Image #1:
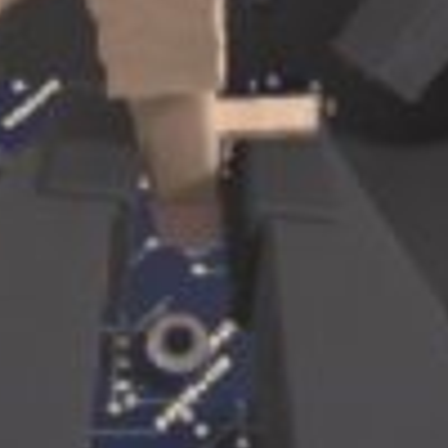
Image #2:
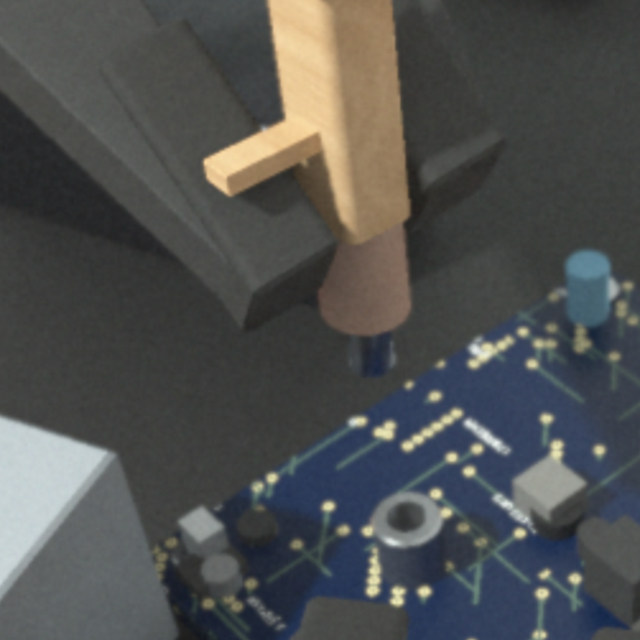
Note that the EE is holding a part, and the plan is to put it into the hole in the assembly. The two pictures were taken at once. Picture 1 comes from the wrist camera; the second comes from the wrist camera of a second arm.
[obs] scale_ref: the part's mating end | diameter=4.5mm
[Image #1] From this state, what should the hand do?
Swing the part's upper end 3° to the right, pivoting on its leading end. Move the part 2.7 mm to the left and 1.8 mm nearer to the camera. Then slide it straight in.
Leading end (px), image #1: (195, 239)
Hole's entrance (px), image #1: (178, 340)
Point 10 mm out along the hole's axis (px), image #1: (176, 311)
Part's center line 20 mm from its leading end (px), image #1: (184, 161)
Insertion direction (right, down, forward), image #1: [0.00, 0.52, 0.85]
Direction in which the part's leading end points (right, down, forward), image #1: [0.05, 0.50, 0.87]
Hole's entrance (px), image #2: (406, 516)
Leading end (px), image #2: (372, 363)
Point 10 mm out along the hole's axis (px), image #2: (397, 457)
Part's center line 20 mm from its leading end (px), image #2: (352, 197)
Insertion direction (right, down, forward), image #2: [0.04, 0.61, 0.79]
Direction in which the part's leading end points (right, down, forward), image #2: [0.02, 0.65, 0.76]
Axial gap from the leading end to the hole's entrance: 27.3 mm
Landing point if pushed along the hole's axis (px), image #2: (399, 537)
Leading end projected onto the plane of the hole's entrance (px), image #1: (197, 327)
